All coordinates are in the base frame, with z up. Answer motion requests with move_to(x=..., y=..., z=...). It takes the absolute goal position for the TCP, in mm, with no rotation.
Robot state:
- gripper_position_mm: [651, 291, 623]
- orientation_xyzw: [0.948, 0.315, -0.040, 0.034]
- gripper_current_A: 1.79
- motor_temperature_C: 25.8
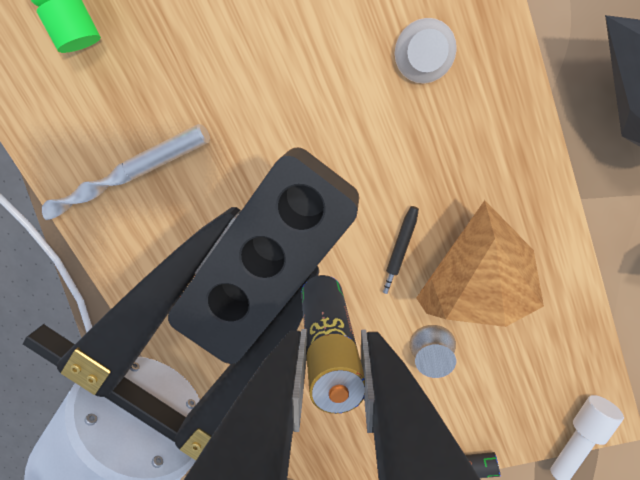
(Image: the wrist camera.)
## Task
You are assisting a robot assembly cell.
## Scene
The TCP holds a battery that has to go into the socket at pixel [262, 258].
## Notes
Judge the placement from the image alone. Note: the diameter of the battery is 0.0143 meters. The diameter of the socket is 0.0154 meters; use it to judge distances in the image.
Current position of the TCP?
[651, 291, 623]
